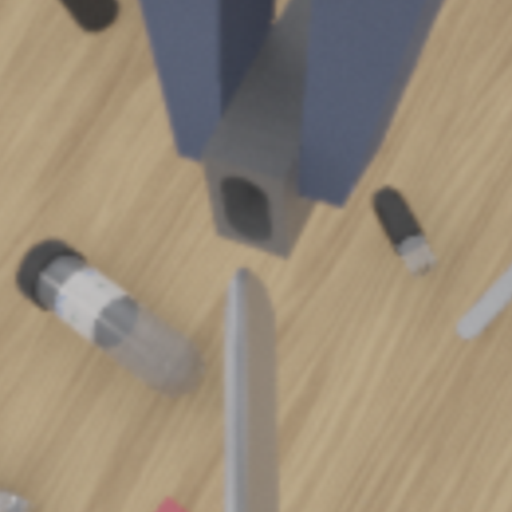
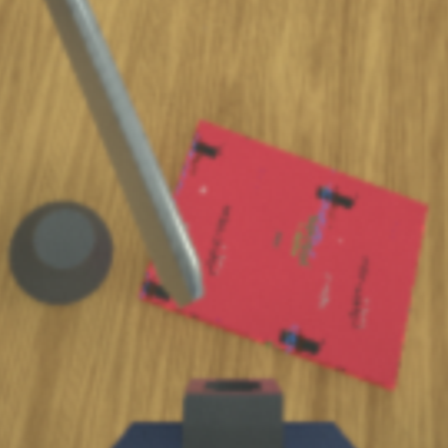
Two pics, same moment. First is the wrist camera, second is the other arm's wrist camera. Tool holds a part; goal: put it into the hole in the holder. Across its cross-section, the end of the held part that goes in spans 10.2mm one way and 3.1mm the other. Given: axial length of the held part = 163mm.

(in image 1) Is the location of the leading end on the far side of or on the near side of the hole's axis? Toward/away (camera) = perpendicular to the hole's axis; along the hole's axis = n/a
near side

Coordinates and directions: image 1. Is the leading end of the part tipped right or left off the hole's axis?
left

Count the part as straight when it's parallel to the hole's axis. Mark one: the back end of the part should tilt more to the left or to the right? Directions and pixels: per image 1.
left

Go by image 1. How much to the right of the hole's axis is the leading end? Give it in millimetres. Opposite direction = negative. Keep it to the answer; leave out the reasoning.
5

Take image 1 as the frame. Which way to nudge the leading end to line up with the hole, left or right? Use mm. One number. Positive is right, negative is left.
-5

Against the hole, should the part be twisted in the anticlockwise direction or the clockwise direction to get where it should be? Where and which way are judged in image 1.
clockwise

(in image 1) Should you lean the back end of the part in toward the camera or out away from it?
away

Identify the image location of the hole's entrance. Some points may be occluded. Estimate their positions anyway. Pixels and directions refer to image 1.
(246, 210)

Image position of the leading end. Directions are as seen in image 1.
(251, 278)

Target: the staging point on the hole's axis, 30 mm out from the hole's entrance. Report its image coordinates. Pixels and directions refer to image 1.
(148, 397)

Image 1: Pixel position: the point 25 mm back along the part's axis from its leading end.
(252, 459)

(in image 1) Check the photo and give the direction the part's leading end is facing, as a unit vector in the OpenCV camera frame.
[-0.01, -0.92, 0.40]

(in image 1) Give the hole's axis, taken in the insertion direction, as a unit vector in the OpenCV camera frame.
[0.41, -0.84, 0.36]

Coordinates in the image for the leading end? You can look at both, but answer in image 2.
(192, 302)

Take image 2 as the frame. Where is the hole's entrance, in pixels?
(232, 385)

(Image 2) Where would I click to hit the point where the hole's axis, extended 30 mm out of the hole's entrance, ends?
(232, 147)

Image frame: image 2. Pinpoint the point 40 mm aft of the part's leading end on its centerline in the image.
(79, 33)

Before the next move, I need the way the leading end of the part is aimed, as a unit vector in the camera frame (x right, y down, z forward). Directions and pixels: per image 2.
[0.41, 0.86, -0.29]

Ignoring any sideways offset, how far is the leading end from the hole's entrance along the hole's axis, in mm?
10 mm

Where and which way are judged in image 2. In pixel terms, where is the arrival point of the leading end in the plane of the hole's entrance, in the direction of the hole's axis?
(191, 386)

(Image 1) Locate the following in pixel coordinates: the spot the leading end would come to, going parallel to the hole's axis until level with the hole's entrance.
(281, 218)
